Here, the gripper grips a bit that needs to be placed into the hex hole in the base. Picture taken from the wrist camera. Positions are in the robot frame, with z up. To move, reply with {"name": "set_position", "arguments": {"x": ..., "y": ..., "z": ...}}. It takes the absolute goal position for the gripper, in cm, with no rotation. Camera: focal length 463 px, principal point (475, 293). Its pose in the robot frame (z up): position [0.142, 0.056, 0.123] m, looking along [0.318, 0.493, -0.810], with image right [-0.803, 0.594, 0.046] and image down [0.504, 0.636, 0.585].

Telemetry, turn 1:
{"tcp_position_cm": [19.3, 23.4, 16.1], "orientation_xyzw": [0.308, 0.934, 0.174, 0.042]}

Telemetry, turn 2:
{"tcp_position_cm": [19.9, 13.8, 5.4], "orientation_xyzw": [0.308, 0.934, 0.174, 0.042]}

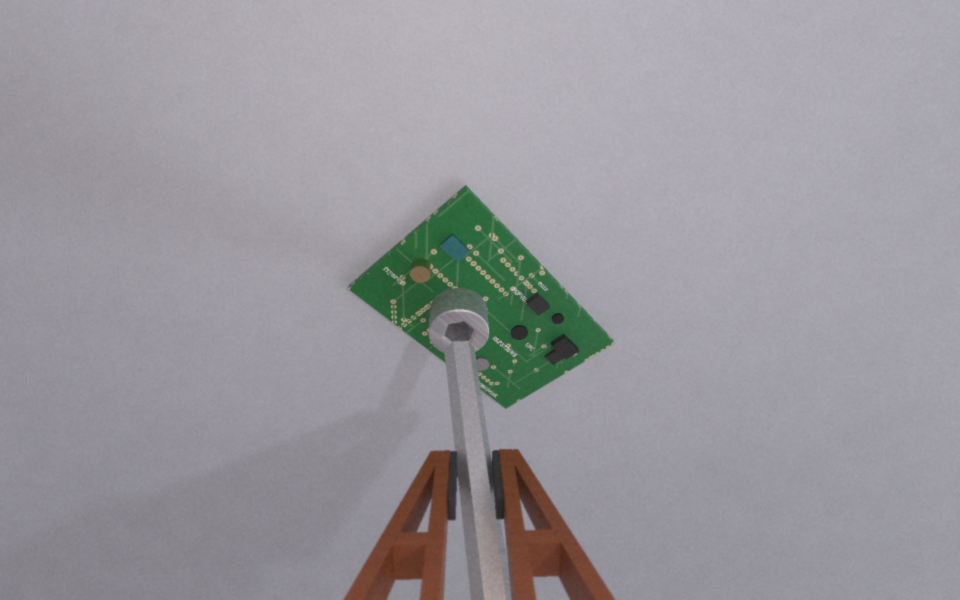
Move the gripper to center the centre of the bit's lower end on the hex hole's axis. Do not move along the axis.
{"name": "set_position", "arguments": {"x": 20.1, "y": 14.1, "z": 5.4}}
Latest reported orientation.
[0.308, 0.934, 0.174, 0.042]
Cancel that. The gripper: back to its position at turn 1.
{"name": "set_position", "arguments": {"x": 19.3, "y": 23.4, "z": 16.1}}
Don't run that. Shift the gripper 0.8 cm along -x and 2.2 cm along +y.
{"name": "set_position", "arguments": {"x": 19.1, "y": 16.0, "z": 5.4}}
